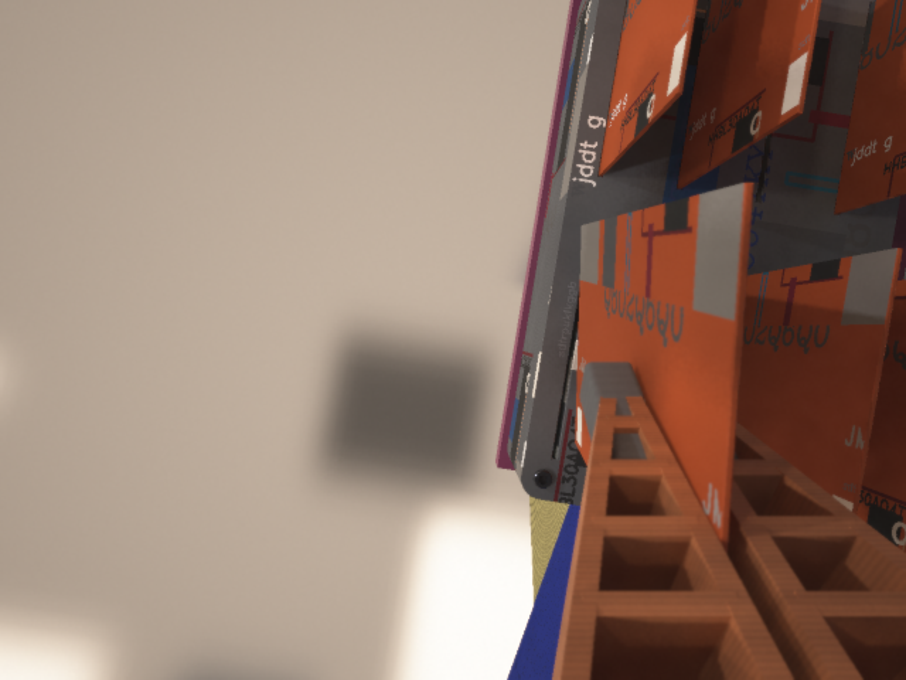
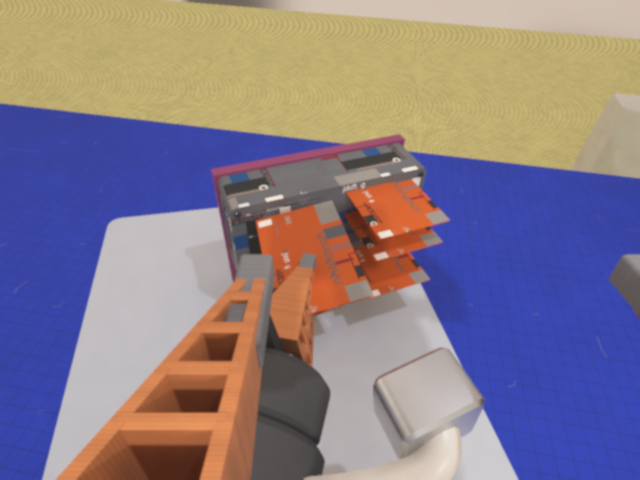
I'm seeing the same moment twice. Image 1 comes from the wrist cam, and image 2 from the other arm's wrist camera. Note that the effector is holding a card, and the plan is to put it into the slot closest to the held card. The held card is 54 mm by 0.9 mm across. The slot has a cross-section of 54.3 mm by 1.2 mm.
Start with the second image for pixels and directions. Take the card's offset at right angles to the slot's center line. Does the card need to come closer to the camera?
Yes.
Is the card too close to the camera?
No.
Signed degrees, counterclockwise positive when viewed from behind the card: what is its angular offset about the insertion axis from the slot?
+9
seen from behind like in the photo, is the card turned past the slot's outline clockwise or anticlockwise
anticlockwise
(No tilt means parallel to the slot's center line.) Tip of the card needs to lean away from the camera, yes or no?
No
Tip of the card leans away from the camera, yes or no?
Yes
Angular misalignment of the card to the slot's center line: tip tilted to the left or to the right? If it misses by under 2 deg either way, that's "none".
Right
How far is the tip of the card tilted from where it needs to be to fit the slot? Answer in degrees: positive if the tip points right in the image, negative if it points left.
+7°
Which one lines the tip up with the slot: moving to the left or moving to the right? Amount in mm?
4.5 mm left
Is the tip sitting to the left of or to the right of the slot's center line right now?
Right
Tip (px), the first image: (579, 336)
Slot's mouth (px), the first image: (571, 355)
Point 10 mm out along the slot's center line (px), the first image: (580, 356)
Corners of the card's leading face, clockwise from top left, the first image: (581, 231), (584, 231), (578, 437), (575, 437)
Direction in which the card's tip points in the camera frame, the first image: [0.04, -0.15, 0.99]
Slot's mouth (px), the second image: (284, 206)
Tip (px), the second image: (294, 210)
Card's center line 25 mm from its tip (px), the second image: (301, 234)
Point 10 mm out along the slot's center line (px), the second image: (289, 215)
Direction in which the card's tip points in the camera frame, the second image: [-0.24, -0.66, 0.71]
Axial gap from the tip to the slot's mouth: 6.1 mm
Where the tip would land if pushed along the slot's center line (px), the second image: (291, 205)
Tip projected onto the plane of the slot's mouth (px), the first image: (574, 336)
